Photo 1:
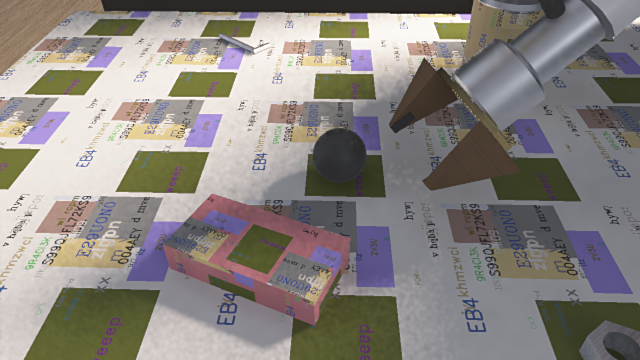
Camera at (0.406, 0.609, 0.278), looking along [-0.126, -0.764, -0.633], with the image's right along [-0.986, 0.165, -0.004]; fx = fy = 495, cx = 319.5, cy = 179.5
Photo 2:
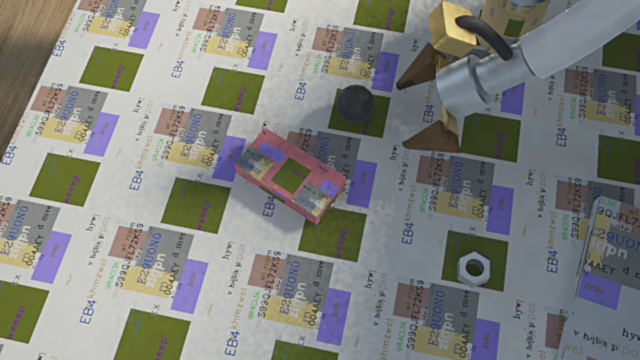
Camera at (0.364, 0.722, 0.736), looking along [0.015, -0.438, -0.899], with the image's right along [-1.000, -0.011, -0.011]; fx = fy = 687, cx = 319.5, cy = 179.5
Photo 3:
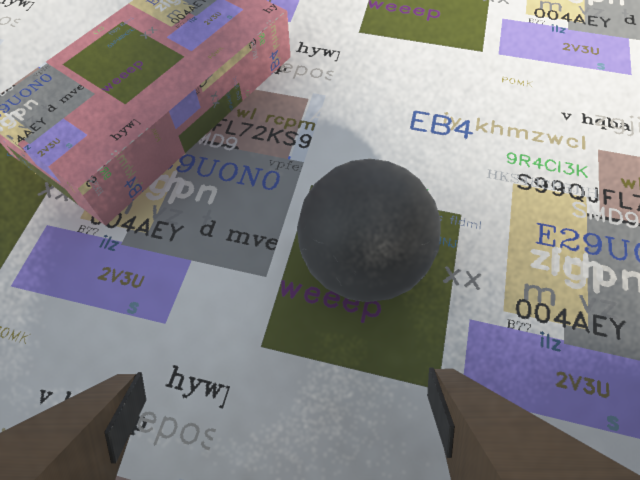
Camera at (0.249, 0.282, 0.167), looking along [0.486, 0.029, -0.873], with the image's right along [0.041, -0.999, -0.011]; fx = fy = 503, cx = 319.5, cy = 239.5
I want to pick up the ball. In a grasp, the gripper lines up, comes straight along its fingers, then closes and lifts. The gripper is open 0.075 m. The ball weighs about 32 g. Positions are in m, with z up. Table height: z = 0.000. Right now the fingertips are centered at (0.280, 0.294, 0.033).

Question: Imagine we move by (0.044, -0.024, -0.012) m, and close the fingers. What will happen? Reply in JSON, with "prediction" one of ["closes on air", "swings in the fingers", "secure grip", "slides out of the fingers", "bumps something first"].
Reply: {"prediction": "secure grip"}

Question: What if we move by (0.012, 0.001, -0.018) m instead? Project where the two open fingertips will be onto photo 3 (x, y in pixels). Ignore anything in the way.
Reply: (167, 361) and (411, 357)
